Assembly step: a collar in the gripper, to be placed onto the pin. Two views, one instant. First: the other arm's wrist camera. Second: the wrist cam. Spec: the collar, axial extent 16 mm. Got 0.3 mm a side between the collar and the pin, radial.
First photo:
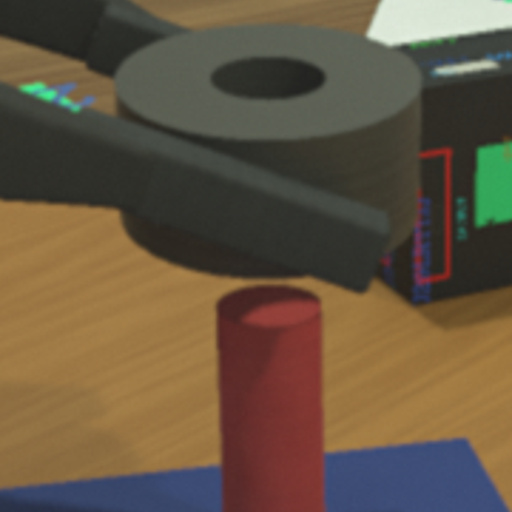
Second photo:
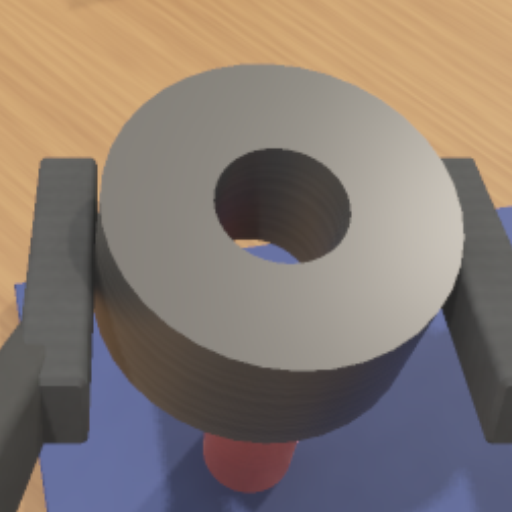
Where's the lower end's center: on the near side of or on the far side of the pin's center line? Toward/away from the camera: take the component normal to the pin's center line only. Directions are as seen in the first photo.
far side
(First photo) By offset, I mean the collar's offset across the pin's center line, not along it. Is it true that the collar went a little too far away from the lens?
Yes
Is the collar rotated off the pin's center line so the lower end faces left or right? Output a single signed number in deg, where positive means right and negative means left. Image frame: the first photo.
-0.9
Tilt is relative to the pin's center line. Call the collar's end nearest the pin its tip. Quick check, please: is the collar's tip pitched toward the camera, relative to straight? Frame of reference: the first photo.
No
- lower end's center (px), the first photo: x=269, y=212
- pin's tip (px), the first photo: x=268, y=305
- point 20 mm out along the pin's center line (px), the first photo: x=264, y=134
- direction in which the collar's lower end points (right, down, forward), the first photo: [-0.01, 0.91, 0.42]
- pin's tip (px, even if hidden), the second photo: x=273, y=337
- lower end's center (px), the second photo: x=253, y=291
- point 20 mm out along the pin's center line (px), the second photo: x=295, y=242
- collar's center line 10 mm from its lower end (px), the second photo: x=270, y=239
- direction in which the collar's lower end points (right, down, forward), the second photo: [-0.08, 0.54, 0.84]
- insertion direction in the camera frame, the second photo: [0.00, 0.53, 0.85]
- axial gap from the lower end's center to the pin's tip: 9.8 mm
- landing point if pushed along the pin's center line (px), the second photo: x=245, y=334
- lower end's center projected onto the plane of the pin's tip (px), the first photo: x=271, y=293
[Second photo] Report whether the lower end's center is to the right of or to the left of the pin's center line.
left
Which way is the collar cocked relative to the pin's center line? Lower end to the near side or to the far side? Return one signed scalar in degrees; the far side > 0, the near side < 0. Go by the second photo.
-2.0
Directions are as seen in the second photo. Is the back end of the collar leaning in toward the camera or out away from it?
away
